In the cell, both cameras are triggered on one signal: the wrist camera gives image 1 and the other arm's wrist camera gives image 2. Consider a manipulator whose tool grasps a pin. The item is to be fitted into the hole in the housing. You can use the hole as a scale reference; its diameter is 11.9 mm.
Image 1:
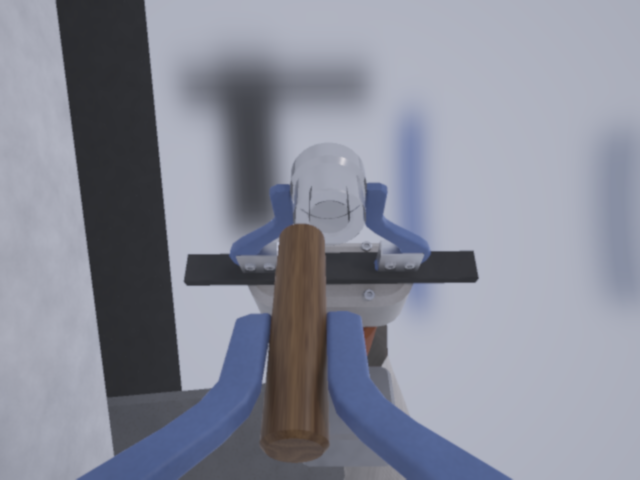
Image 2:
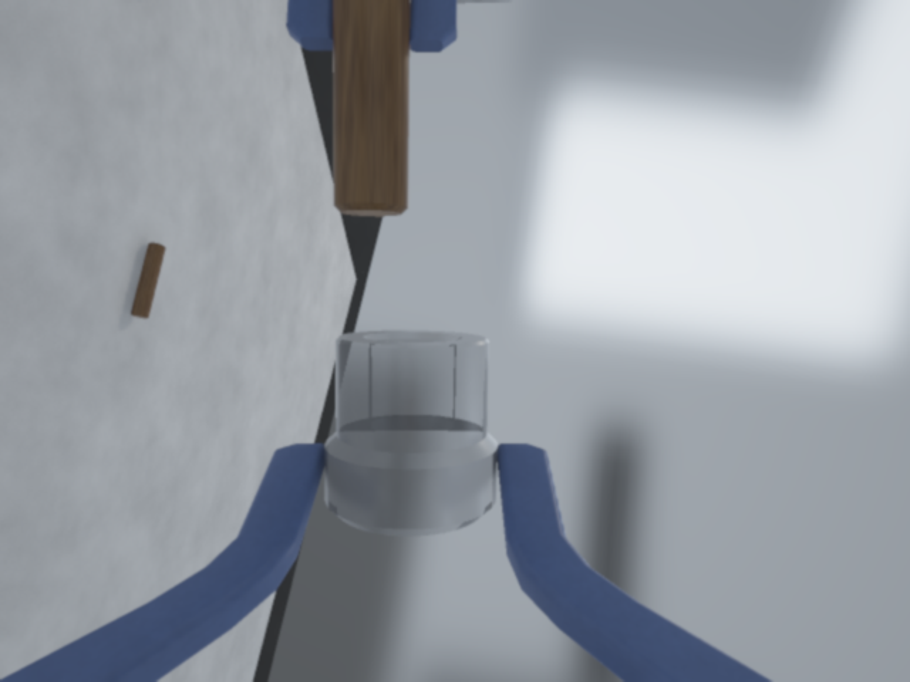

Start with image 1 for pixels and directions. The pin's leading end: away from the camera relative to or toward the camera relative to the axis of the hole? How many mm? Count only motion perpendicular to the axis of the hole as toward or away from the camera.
toward, 8.6 mm

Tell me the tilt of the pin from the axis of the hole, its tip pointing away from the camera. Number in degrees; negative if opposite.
0.0

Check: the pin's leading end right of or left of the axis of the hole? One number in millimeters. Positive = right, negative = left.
-7.2
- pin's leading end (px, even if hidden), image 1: (301, 238)
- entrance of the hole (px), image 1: (329, 219)
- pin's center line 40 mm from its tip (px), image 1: (296, 393)
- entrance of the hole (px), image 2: (413, 336)
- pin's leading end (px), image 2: (371, 213)
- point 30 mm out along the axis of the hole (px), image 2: (415, 111)
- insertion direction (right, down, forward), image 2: [-0.02, 0.99, 0.11]
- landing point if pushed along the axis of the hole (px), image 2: (371, 330)
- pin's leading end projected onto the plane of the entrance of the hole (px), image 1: (303, 195)

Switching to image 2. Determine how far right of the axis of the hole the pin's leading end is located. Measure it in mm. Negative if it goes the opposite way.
-6.0

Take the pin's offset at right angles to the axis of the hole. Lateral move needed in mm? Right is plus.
6.0 mm
